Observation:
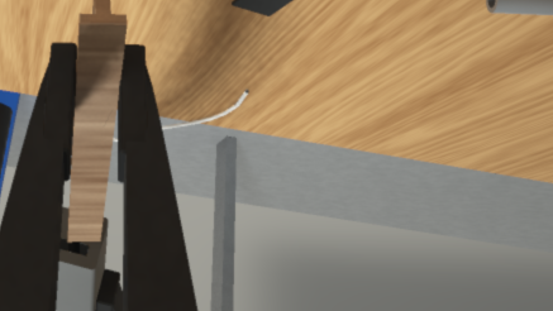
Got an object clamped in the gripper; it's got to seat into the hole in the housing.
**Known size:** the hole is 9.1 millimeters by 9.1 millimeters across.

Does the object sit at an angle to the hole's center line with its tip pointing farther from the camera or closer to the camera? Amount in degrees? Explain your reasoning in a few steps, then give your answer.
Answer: If it were straight, the object would be seen about 27° from end-on
It's seen about 28° from end-on
Its rear end leans 28 - 27 = 1° farther from the camera, so its tip points closer to the camera
Answer: Closer, 1°
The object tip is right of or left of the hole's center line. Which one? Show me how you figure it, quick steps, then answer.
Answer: Tip at (83, 226), hole at (75, 236)
Gap along the axis ≈ 7.7 mm
Pushed straight in, it lands at (83, 240)
Its miss has a component of 8.2 px right
Scale that way ≈ 3.5 px/mm
Offset = 8.2 / 3.5 = 2.3 mm
Answer: Right
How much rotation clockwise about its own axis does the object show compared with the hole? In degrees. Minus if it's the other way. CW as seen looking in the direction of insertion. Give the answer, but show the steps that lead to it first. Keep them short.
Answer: Across its tip, its midline runs from (67, 226) to (99, 226)
Matched to the hole, that would run from (68, 222) to (99, 231)
So it's rolled about 17° counterclockwise
Answer: -17
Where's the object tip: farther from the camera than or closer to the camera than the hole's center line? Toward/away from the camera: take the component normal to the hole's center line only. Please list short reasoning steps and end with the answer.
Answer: Tip at (83, 226), hole at (75, 236)
Gap along the axis ≈ 7.7 mm
Pushed straight in, it lands at (83, 240)
Its miss has a component of 3.4 px closer to the camera
Scale that way ≈ 3.36 px/mm
Offset = 3.4 / 3.36 = 1.0 mm
Answer: Closer
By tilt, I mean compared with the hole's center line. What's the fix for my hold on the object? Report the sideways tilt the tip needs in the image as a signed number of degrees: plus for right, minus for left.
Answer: 2°
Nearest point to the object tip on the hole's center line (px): (75, 223)
